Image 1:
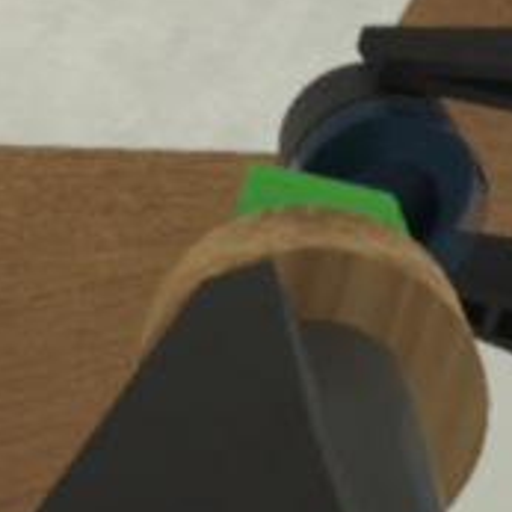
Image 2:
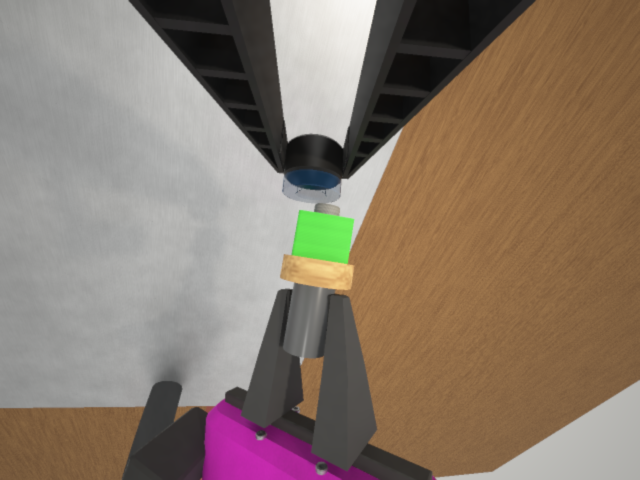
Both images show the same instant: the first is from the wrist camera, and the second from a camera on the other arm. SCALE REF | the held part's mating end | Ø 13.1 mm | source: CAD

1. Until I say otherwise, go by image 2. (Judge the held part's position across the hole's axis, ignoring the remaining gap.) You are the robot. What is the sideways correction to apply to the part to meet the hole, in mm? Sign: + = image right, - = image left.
-8.4 mm

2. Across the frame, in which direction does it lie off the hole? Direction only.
right

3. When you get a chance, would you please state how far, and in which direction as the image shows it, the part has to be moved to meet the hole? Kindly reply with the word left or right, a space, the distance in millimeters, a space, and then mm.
left 8.4 mm

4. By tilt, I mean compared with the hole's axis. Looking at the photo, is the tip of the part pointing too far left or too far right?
It's pointing too far right.

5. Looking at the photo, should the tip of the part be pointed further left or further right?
It should be pointed further left.

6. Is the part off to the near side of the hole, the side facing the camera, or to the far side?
far

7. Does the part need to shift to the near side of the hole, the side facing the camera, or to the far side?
near

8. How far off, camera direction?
11.2 mm too far from the camera.

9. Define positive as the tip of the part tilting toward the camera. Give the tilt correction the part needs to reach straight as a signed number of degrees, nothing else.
-4
